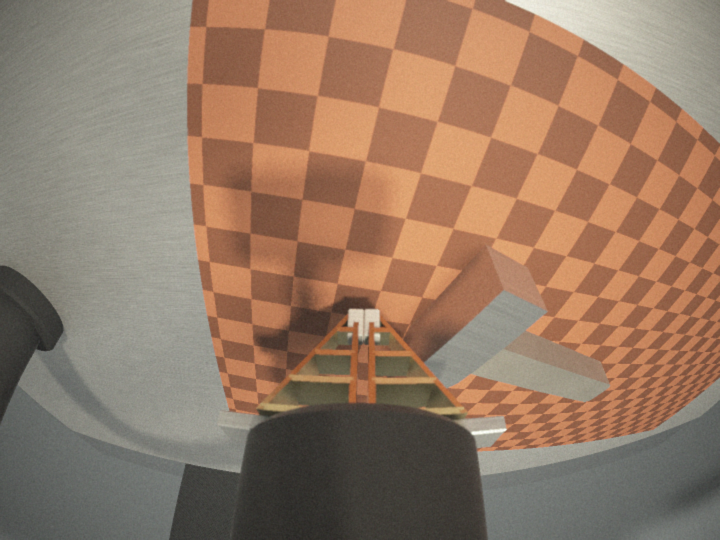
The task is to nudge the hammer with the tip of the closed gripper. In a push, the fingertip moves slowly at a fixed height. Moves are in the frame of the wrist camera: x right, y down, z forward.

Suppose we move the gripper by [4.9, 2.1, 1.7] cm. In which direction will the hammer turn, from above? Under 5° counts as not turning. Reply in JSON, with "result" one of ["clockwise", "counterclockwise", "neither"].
{"result": "neither"}

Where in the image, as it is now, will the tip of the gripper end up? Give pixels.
[459, 348]
